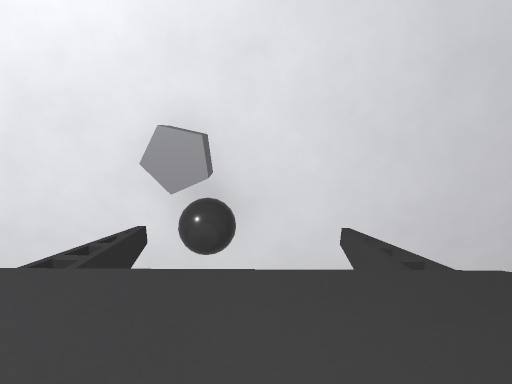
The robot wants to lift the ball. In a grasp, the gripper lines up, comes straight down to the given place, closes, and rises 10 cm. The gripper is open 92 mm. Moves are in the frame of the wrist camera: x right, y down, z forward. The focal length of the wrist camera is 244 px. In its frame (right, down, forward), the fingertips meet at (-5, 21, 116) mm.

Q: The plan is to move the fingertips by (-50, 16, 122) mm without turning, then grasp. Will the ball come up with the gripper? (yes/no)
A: yes

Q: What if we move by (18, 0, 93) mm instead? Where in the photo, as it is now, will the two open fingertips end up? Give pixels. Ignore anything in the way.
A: (217, 215) and (324, 216)

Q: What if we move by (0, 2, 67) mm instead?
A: (186, 221) and (310, 223)

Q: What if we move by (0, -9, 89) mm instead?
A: (194, 205) and (304, 206)

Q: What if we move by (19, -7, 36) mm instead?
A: (204, 213) and (351, 215)
